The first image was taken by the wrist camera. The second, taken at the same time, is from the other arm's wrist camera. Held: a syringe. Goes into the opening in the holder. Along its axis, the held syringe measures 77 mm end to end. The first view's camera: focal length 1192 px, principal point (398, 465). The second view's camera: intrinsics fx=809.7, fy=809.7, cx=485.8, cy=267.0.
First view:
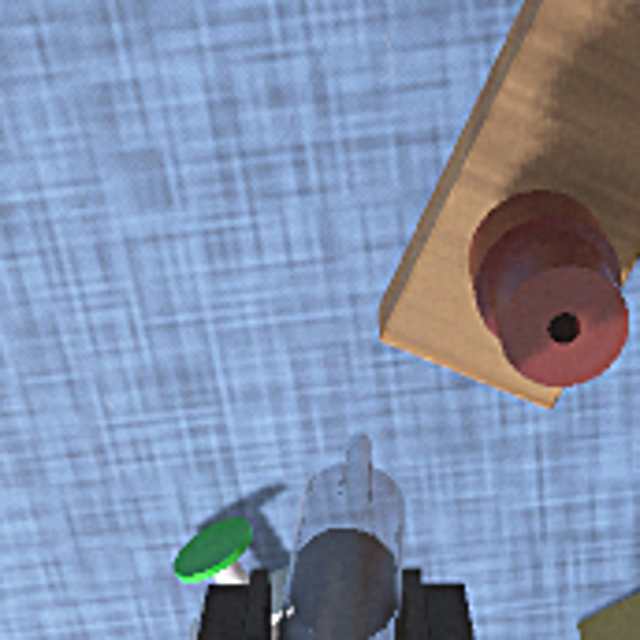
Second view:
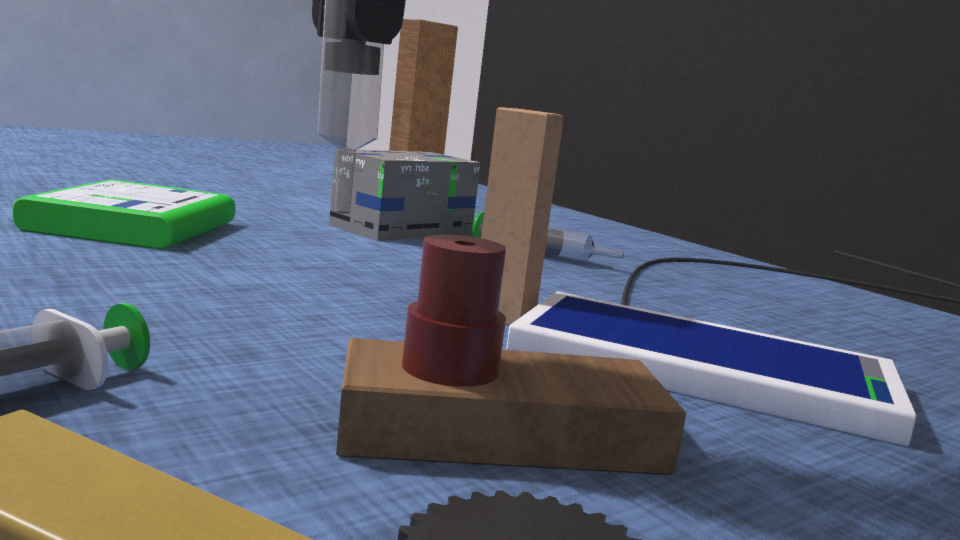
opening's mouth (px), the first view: (564, 328)
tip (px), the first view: (359, 444)
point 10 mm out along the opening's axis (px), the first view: (575, 357)
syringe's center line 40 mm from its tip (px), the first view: (342, 605)
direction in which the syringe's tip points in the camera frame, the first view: [0.02, -0.49, 0.87]
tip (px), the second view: (342, 212)
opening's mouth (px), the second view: (465, 243)
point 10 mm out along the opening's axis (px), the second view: (470, 198)
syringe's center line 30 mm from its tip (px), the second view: (350, 84)
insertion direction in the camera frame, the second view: [-0.12, 0.97, 0.22]
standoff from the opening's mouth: 1 mm
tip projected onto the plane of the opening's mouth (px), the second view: (342, 216)
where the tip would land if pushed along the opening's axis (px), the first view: (359, 441)
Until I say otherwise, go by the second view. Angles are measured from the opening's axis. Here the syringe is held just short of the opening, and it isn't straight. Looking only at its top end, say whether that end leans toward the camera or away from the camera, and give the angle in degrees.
Away from the camera, 3°
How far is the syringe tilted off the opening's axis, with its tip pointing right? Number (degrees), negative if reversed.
1
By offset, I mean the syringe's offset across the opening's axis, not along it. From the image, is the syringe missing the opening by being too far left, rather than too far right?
Yes
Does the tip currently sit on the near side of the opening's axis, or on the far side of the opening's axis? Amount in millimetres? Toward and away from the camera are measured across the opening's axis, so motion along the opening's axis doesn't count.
far side, 18 mm
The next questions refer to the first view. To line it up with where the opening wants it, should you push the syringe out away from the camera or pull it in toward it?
Pull in
